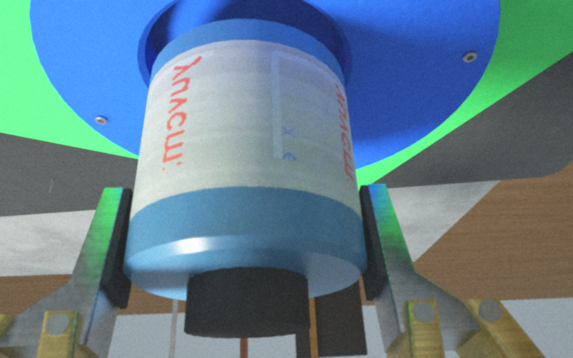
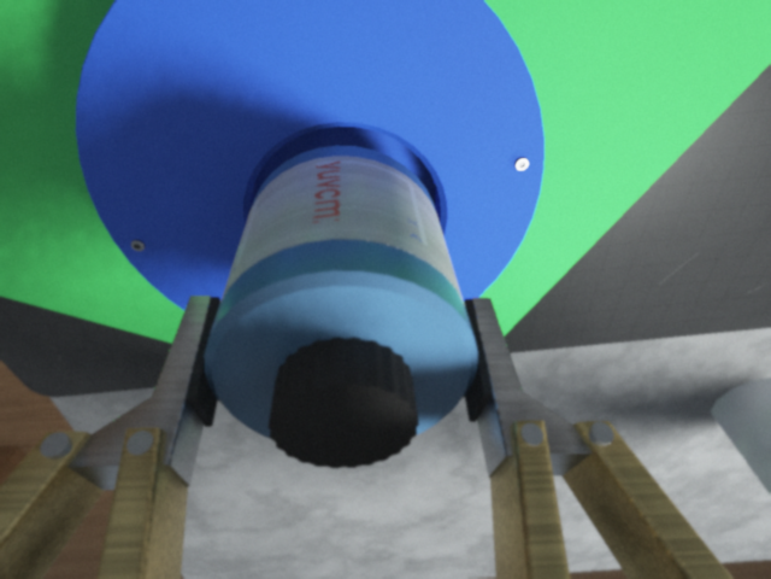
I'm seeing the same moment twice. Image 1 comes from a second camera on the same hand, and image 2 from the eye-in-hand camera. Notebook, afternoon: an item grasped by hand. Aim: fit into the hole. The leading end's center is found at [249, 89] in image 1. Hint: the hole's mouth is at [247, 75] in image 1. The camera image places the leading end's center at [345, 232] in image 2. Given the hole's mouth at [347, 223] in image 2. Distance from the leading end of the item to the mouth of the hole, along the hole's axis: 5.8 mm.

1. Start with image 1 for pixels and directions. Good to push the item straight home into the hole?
Yes. It's lined up and straight, so push it straight in.
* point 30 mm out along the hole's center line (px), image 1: [247, 152]
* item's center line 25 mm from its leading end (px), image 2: [345, 278]
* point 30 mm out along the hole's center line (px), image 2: [347, 277]
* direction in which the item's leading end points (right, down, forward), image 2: [-0.07, -0.64, 0.76]
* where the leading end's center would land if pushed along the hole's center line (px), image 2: [345, 223]
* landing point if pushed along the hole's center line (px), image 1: [249, 75]

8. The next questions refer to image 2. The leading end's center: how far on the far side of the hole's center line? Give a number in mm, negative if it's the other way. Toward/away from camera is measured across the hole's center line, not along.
-0.2

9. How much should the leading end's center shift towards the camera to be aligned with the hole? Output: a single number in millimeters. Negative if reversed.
-0.2
